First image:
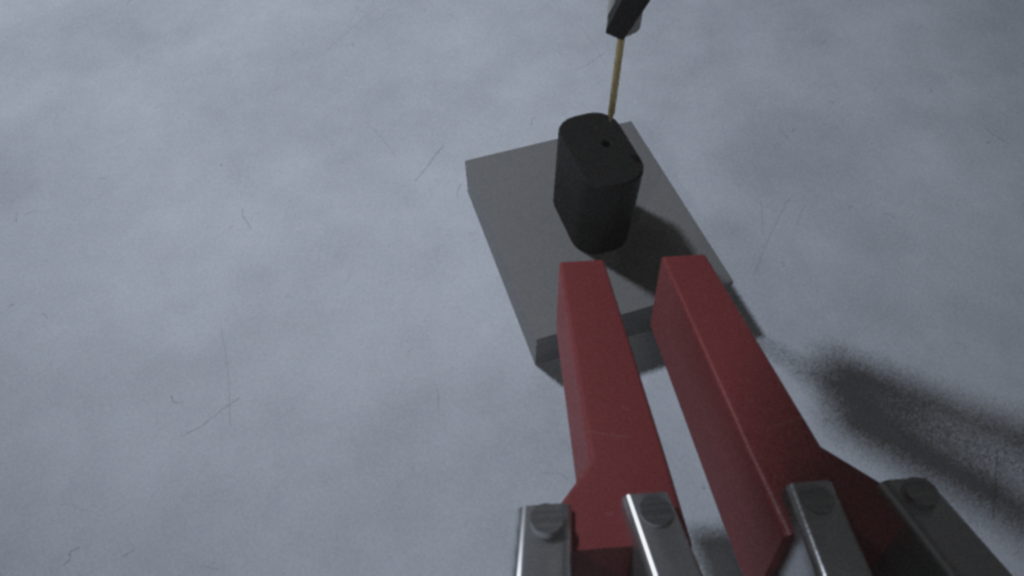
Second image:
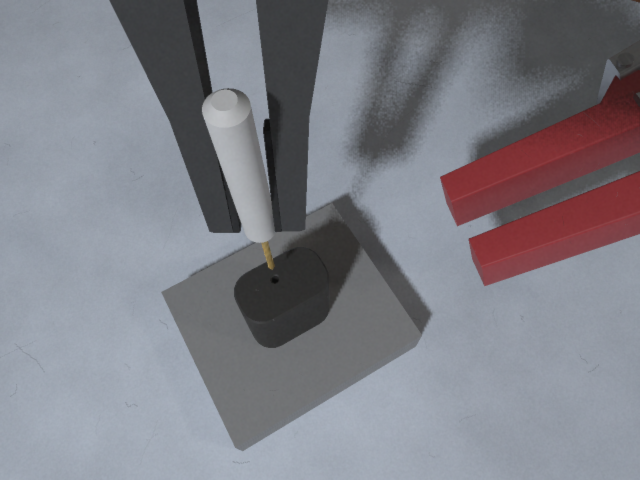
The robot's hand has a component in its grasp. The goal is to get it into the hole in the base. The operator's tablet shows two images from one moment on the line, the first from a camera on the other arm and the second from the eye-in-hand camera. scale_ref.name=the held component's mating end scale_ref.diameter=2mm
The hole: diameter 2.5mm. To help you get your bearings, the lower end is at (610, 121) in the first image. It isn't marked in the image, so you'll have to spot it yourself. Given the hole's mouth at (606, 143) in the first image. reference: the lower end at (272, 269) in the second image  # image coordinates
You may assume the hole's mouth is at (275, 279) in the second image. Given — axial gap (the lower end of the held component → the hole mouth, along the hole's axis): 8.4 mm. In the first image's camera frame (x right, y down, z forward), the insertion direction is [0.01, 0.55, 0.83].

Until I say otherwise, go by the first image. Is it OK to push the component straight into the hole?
Yes. It's lined up and straight, so slide it straight in.
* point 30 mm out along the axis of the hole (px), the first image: (620, 56)
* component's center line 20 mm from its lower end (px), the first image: (618, 61)
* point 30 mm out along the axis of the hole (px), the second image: (264, 239)
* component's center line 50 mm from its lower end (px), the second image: (250, 191)
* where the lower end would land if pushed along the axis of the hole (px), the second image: (274, 279)
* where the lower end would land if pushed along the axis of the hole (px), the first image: (606, 143)
